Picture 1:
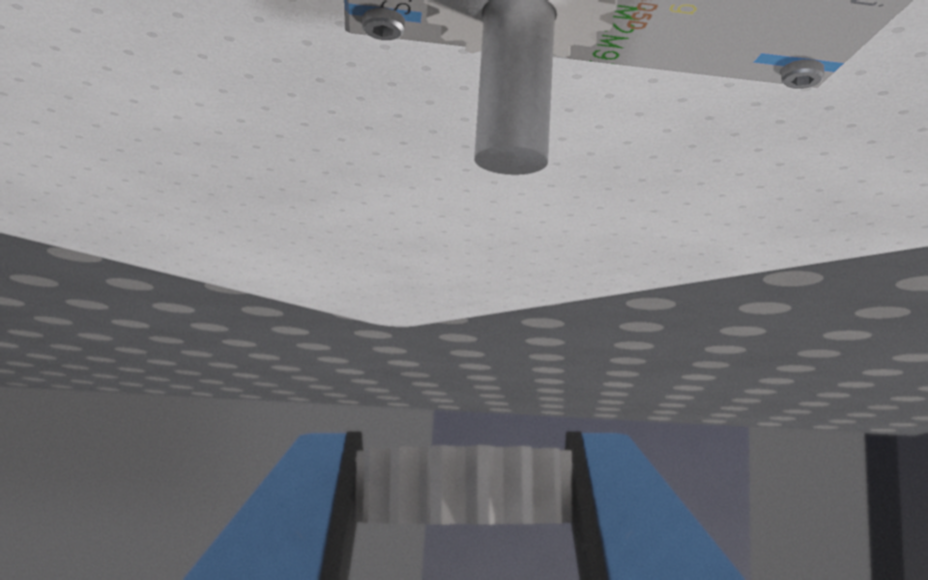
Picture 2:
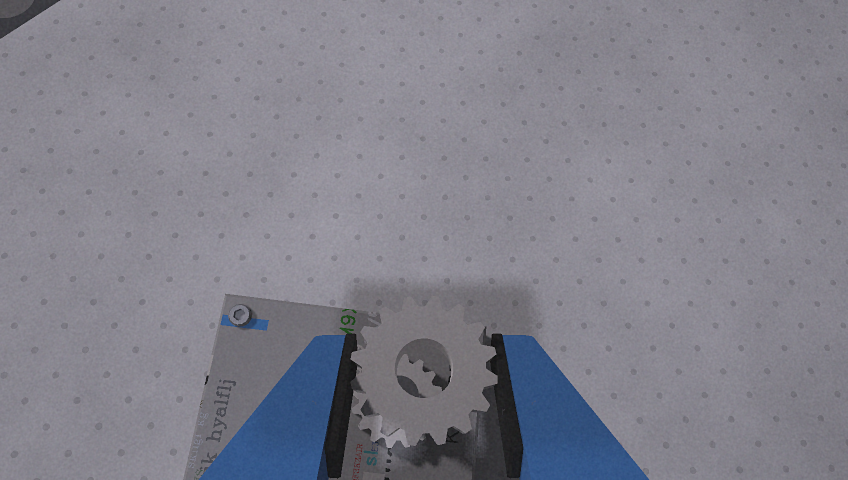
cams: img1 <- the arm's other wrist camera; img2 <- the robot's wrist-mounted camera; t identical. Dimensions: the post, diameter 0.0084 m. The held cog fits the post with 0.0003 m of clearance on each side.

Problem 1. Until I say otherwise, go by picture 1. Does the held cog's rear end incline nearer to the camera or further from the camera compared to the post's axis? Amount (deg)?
0°
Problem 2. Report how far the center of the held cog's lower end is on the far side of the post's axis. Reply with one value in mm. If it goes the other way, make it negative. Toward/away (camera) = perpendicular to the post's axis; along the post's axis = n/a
2
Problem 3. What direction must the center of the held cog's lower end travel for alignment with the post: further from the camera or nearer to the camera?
nearer
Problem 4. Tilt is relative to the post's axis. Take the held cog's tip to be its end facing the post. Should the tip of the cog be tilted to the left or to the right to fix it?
The tip should be tilted to the right.
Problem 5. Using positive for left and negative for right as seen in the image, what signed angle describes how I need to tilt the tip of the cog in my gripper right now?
-4°
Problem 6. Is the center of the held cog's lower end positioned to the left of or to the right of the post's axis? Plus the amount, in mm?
3 mm left
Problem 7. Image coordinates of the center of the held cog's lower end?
(464, 452)
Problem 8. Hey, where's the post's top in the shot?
(511, 161)
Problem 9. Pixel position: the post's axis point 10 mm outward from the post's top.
(506, 246)
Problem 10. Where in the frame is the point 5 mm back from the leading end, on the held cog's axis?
(464, 501)
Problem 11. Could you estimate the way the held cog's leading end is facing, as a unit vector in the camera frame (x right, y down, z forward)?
[0.00, -0.97, 0.24]
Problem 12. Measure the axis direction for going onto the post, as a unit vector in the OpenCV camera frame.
[0.07, -0.97, 0.24]
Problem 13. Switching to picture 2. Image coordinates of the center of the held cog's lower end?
(423, 372)
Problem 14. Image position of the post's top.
(399, 395)
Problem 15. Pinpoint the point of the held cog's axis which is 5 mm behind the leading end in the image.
(423, 369)
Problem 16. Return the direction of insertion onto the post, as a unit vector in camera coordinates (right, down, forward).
[-0.07, 0.31, 0.95]
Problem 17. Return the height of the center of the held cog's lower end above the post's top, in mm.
32
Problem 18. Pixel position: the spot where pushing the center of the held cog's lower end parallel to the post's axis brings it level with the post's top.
(414, 386)
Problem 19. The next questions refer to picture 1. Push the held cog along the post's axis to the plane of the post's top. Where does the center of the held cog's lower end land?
(482, 165)
